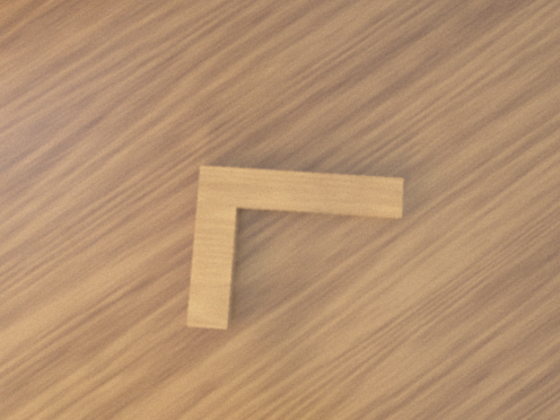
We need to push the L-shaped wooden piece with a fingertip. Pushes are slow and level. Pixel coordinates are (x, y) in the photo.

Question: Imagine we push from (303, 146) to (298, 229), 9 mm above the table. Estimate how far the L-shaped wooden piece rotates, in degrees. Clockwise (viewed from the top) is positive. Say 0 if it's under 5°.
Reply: 23
